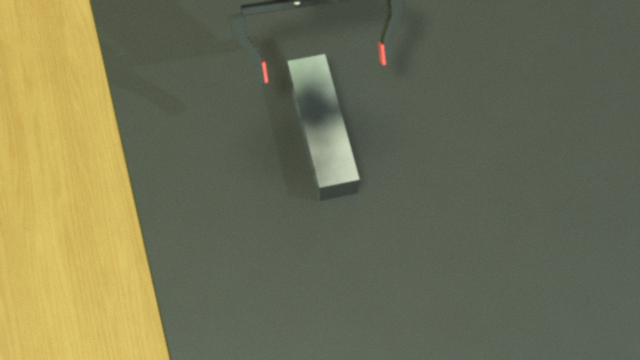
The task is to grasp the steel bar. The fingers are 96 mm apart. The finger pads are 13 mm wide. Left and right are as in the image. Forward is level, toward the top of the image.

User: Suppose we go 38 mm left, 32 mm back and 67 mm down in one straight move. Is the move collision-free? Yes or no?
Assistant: No
